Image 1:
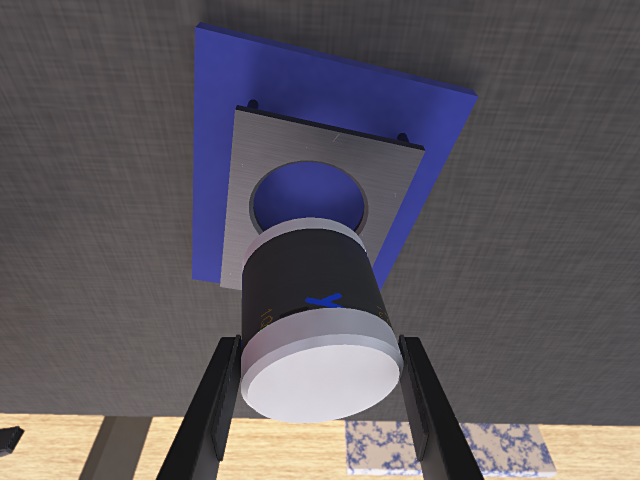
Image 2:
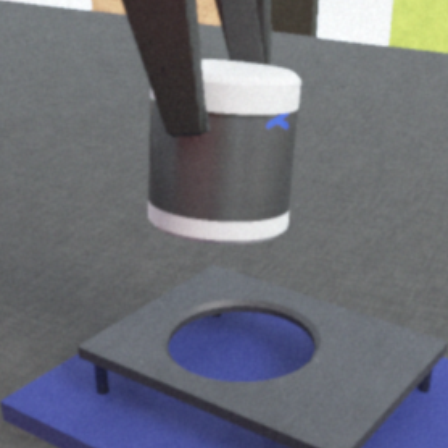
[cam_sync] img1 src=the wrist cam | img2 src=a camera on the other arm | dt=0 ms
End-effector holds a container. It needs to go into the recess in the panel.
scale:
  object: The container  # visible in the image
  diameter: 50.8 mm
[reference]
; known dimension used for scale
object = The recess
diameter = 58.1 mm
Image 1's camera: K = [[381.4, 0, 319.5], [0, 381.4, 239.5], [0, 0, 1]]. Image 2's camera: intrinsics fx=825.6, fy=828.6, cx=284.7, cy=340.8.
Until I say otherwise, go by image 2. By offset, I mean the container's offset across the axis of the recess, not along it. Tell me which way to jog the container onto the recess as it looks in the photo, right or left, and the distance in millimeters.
Right, 9 millimeters
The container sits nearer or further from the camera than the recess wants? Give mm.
Further, 3 mm.
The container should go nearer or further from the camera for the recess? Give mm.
Nearer, 3 mm.
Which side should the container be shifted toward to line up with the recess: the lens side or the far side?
the lens side
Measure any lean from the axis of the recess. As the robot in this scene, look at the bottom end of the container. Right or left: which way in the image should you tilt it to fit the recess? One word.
right
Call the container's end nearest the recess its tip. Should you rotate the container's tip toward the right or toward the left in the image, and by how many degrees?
Toward the right, 3.4°
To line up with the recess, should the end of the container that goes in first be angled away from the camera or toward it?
away
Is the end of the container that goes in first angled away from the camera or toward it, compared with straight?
toward
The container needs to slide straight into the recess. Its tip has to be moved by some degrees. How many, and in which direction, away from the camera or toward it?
7.5 degrees, away from the camera.
